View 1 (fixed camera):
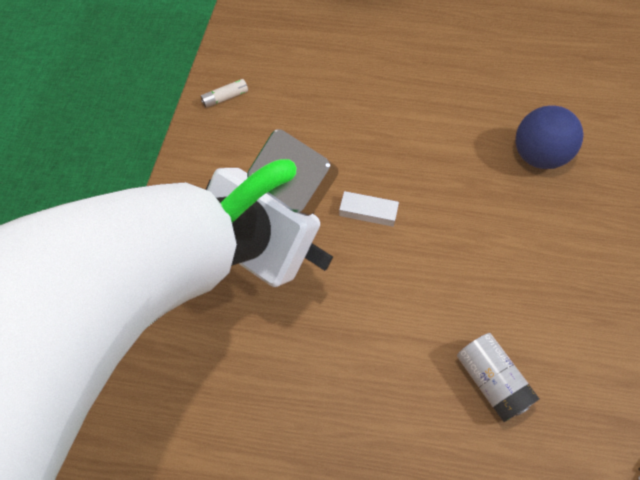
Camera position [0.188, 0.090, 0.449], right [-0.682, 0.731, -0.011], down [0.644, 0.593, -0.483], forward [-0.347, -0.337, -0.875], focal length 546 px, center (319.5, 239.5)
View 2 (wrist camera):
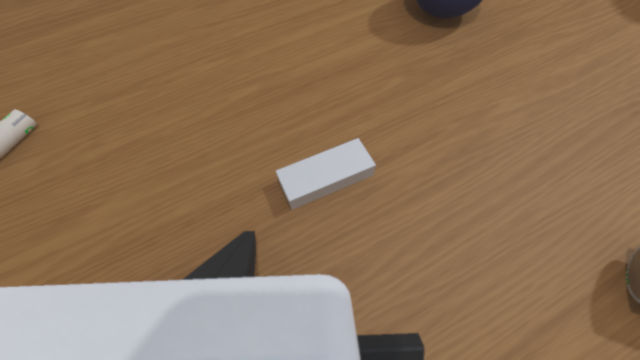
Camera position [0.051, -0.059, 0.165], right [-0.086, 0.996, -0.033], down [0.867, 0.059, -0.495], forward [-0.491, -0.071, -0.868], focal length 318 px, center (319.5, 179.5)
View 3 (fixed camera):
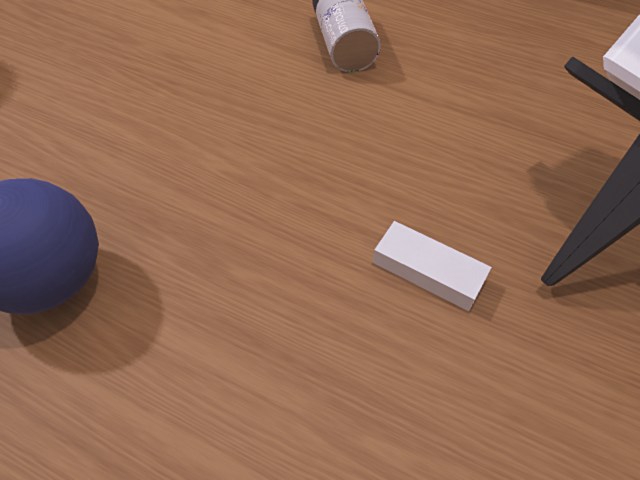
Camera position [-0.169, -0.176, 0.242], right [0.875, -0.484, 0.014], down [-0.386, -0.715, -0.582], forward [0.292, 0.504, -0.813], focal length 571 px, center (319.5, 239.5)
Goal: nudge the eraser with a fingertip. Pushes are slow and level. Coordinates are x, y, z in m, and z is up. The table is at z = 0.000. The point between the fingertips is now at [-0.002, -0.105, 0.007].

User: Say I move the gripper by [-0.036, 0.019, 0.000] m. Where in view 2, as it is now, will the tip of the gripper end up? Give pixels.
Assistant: [295, 179]

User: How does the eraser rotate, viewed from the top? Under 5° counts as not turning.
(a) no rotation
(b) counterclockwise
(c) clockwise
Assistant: c

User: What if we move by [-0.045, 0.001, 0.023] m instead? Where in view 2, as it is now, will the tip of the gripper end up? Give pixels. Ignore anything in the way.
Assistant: [260, 140]
